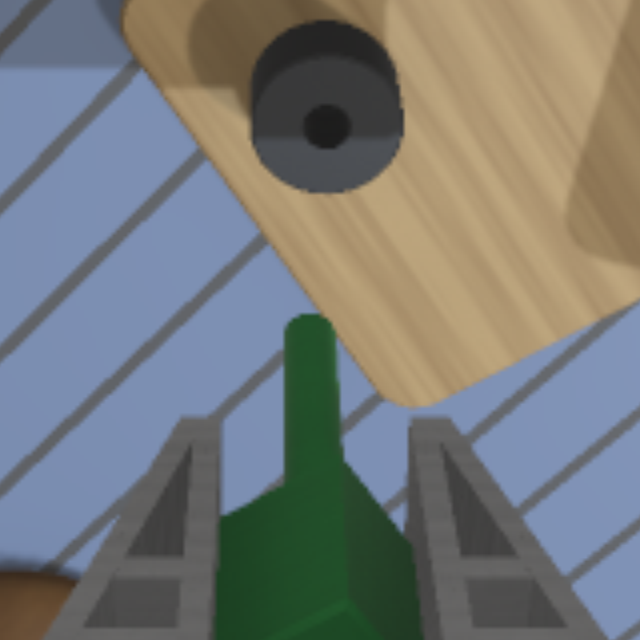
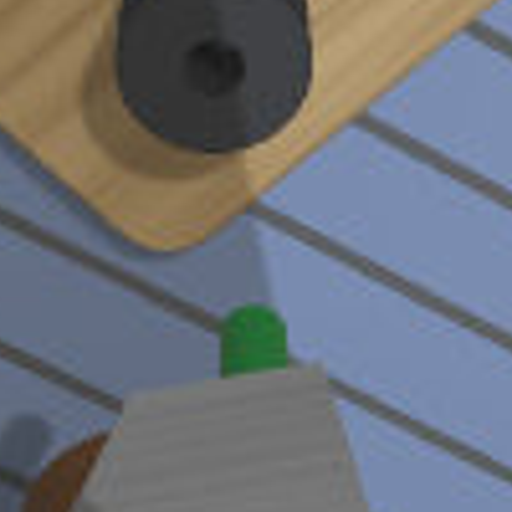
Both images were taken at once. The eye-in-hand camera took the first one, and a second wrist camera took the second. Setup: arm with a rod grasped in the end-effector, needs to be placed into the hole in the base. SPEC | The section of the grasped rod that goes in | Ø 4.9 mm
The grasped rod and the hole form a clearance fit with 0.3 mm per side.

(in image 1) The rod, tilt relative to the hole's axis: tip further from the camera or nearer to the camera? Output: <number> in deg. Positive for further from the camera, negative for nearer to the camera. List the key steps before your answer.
If it were straight, the rod would be seen about 33° from end-on
It's seen about 33° from end-on
Its tail end leans 33 - 33 = 0°
Answer: 0

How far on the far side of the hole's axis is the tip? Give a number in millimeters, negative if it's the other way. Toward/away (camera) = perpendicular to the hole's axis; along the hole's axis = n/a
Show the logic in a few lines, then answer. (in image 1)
Image 1: tip at (309, 332), hole at (326, 127)
Image 2: tip at (252, 330), hole at (214, 68)
Let g be the gap along the axis, d the offset away from image 1's camera, and s the offset to the right in image 1
s ≈ -2.8 mm
In image 1 it looks 18.9 mm out along the axis: 0.44 g + 0.9 d + 0.02 s = 18.9
In image 2 it looks 19.1 mm out along the axis: 0.44 g - 0.22 d - 0.87 s = 19.1
Solving: g = 38.9 mm, d = 2.0 mm
Answer: 2.0

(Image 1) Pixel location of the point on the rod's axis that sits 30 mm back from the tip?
(317, 547)

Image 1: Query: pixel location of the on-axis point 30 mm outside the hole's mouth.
(335, 263)

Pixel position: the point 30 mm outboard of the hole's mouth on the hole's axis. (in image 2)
(215, 241)

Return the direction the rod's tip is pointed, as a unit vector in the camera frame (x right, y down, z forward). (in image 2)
[0.00, -0.43, 0.90]

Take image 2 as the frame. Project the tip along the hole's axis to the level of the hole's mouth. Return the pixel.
(244, 90)

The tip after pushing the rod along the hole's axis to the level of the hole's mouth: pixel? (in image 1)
(302, 144)

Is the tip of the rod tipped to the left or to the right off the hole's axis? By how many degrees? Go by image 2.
Can't tell exactly from this view: probably between 7° left and 22° right. A closer look or another angle would help.

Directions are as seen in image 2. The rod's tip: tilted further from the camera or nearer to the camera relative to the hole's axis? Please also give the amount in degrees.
Can't tell exactly from this view: probably between 6° nearer and 23° further. A closer look or another angle would help.
